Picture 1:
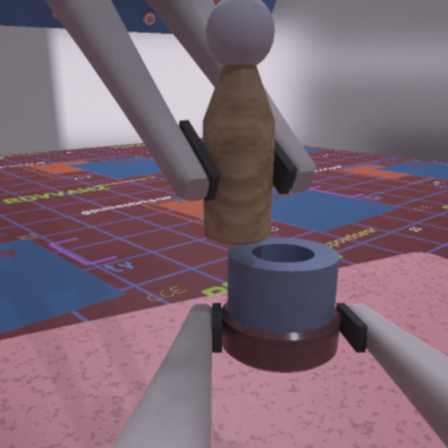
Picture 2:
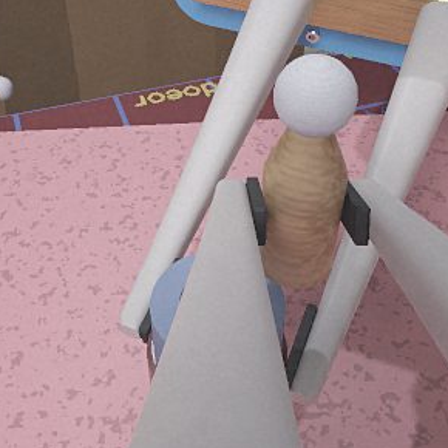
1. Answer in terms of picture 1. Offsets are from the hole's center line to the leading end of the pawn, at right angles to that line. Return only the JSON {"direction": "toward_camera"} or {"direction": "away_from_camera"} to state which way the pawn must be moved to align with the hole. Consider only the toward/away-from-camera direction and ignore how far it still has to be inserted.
{"direction": "away_from_camera"}
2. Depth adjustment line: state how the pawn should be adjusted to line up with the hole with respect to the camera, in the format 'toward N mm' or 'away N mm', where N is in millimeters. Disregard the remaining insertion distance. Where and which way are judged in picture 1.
away 10.9 mm
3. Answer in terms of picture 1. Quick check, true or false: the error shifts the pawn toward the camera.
True
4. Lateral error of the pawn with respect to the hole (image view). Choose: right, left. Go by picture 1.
Left
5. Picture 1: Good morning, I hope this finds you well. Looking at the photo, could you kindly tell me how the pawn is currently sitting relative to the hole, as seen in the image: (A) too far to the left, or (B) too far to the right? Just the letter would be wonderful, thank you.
A
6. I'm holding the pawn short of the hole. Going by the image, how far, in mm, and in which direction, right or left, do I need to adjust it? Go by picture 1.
10.2 mm, right
